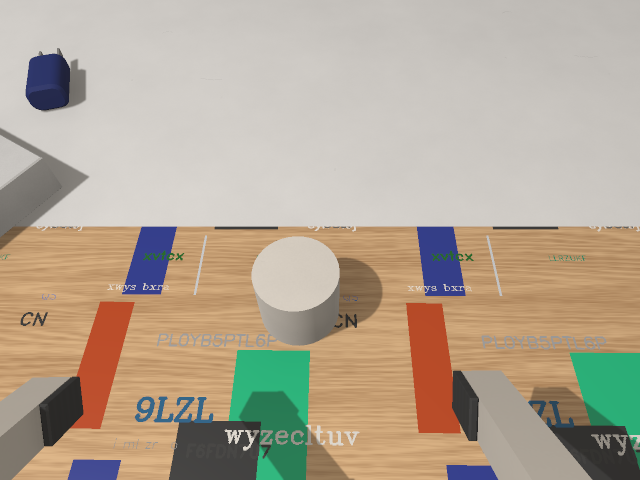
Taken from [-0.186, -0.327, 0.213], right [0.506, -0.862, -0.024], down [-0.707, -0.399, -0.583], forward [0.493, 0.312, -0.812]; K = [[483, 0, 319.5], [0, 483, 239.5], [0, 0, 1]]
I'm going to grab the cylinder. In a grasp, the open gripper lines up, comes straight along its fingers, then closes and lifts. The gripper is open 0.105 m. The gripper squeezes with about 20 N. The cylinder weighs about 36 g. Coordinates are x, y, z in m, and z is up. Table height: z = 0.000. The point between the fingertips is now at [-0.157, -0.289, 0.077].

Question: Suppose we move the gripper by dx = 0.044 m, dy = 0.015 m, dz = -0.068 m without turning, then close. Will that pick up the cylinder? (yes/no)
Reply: no
